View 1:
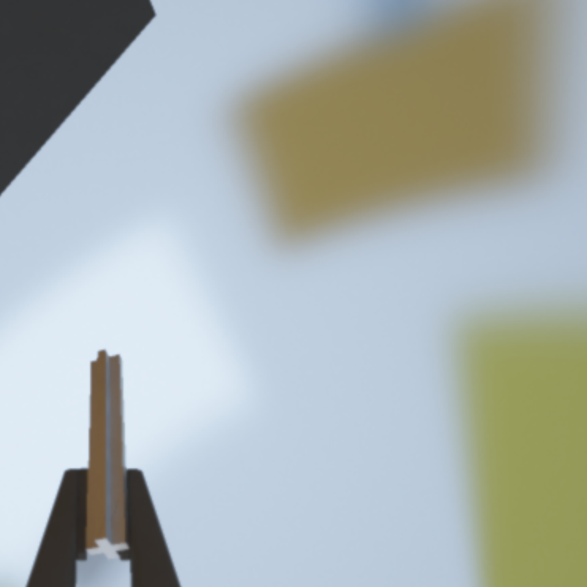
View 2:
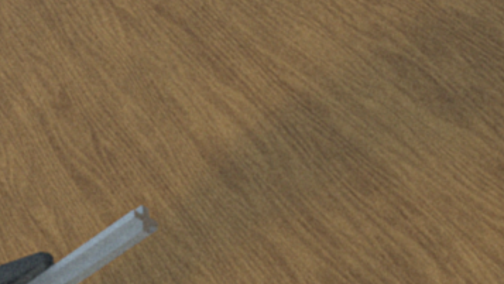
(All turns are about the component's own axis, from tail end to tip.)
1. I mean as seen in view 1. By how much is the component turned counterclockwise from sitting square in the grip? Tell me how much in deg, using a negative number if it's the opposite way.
19.7

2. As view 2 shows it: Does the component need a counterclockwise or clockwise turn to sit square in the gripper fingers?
counterclockwise

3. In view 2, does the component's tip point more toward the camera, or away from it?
toward
